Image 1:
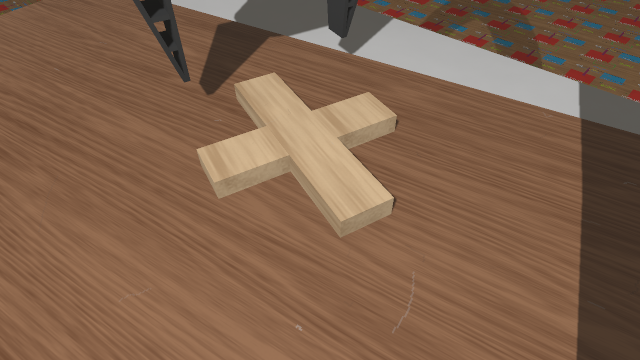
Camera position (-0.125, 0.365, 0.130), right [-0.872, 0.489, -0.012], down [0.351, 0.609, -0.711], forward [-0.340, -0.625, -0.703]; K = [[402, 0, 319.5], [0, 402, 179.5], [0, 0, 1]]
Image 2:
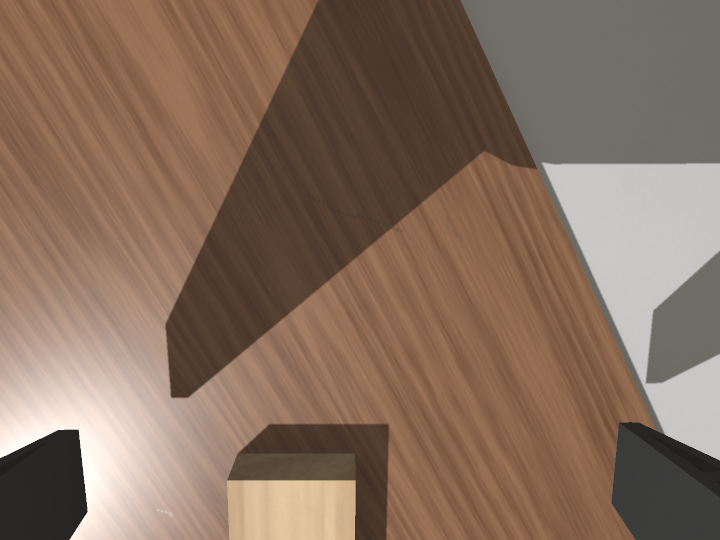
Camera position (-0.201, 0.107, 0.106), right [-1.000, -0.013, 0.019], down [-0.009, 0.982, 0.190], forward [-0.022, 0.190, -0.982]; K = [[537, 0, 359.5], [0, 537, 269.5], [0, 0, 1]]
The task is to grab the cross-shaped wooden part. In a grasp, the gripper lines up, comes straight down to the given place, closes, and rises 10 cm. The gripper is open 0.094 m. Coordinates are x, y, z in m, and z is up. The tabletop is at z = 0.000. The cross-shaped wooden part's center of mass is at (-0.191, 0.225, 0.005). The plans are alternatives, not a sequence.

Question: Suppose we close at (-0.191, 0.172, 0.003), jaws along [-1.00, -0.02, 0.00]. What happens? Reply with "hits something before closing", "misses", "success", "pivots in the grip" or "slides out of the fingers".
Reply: success

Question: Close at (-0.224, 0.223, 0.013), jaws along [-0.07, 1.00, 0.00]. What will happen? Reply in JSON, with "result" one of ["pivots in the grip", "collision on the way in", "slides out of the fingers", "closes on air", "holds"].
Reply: {"result": "closes on air"}

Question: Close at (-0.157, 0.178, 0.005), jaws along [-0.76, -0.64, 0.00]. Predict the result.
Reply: A finger catches its edge, and pushes it aside.

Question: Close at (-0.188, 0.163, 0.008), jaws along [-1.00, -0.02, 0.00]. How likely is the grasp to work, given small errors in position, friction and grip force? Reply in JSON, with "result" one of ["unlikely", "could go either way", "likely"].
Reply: {"result": "could go either way"}

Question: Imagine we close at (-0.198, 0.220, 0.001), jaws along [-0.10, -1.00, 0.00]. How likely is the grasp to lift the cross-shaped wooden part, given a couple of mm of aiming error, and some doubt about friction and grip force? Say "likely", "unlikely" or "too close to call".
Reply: unlikely

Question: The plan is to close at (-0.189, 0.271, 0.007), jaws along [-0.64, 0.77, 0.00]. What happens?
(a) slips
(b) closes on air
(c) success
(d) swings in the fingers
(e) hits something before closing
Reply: e

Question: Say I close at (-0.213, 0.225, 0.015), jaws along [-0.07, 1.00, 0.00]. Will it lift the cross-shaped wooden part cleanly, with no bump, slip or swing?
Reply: No.
